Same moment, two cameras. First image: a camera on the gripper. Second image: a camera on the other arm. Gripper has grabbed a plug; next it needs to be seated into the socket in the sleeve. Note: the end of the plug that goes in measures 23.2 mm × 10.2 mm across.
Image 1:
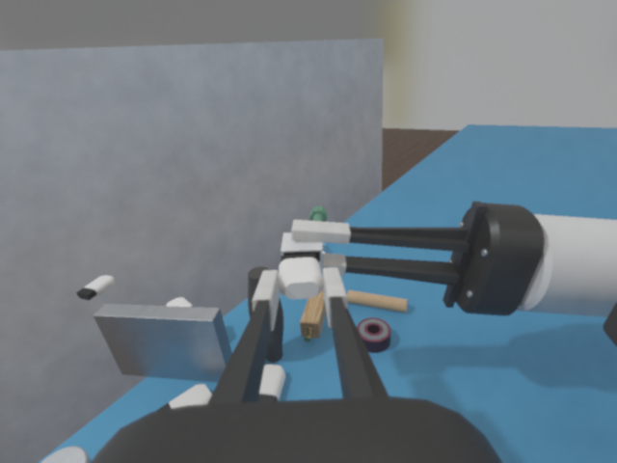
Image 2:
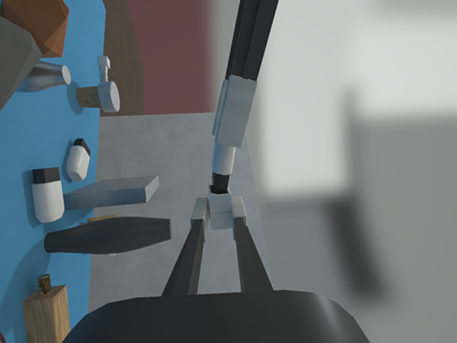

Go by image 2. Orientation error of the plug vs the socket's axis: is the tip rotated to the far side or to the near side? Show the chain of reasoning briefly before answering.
If it were straight, the plug would be seen about 73° from end-on
It's seen about 69° from end-on
Its rear end leans 73 - 69 = 4° to the near side, so its tip points to the far side
So: far side
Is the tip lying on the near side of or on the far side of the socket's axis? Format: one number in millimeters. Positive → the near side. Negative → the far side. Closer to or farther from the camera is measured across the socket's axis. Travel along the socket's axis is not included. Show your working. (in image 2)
Image 2: tip at (218, 183), socket at (218, 188)
Image 1: tip at (298, 261), socket at (302, 259)
Let g be the gap along the axis, d the offset away from image 2's camera, and s the offset to the right in image 2
s ≈ 0.6 mm
In image 2 it looks 3.8 mm out along the axis: 0.95 g + 0.32 d = 3.8
In image 1 it looks -2.6 mm across the axis (right is positive): -1.0 d - 0.01 s = -2.6
Solving: g = 3.1 mm, d = 2.6 mm
So: -2.6
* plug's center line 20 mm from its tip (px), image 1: (299, 273)
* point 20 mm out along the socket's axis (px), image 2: (217, 162)
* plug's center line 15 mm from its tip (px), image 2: (221, 164)
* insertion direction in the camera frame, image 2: [0.03, 0.97, 0.26]
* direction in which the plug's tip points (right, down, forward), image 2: [-0.15, 0.94, 0.31]
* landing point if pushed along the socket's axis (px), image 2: (219, 187)
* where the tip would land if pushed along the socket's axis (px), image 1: (298, 258)
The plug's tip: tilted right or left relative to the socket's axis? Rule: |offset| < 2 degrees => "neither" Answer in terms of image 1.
left
